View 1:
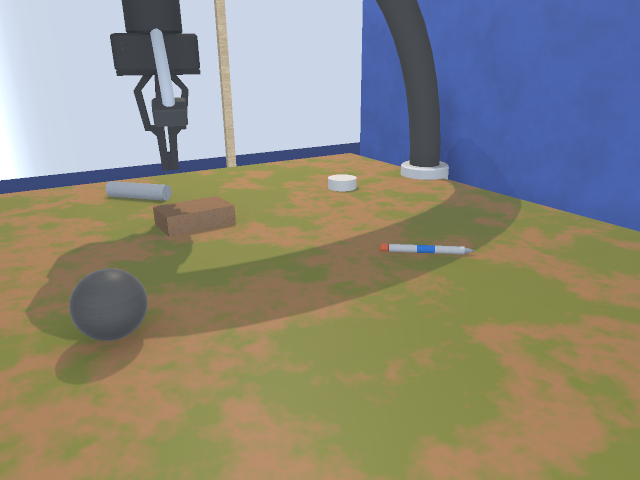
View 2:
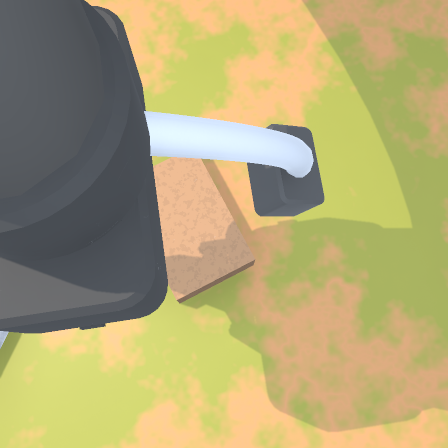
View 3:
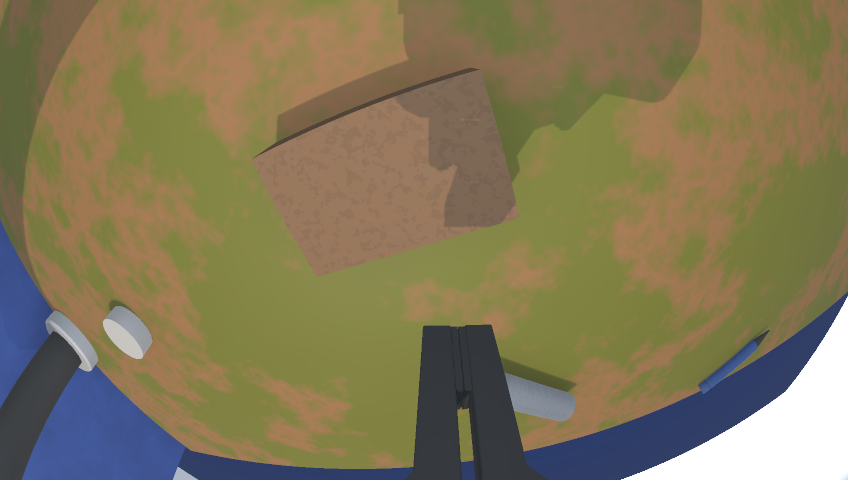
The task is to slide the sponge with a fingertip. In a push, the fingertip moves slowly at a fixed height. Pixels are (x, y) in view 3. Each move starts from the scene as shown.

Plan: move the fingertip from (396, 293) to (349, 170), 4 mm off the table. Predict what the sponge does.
It slides, and turns clockwise by about 30° (seen from above).

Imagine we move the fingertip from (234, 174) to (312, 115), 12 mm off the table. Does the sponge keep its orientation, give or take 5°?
No

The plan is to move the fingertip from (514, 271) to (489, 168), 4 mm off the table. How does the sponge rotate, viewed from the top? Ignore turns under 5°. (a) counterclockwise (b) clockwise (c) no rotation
a

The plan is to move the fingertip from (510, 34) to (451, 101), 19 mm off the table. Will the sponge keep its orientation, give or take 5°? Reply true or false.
true

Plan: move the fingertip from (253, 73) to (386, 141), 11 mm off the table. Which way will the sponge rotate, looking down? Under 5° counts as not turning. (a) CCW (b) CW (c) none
b

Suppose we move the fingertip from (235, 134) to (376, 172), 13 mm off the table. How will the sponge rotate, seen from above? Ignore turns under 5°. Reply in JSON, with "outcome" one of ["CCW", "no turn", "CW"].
{"outcome": "CCW"}

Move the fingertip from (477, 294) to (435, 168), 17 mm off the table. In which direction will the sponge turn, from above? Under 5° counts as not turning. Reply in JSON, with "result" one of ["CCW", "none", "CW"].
{"result": "CCW"}

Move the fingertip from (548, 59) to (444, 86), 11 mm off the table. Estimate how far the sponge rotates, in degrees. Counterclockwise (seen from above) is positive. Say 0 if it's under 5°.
13

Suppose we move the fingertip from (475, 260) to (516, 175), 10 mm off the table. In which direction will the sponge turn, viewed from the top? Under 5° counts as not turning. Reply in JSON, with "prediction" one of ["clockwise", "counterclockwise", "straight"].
{"prediction": "counterclockwise"}

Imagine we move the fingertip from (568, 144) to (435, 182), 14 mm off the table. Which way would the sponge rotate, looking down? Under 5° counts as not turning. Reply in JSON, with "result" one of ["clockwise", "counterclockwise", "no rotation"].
{"result": "clockwise"}

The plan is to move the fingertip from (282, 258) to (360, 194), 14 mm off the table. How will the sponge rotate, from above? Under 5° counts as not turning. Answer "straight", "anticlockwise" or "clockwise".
straight

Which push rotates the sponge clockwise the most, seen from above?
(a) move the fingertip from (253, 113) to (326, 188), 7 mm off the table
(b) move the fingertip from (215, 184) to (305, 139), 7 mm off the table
(b)
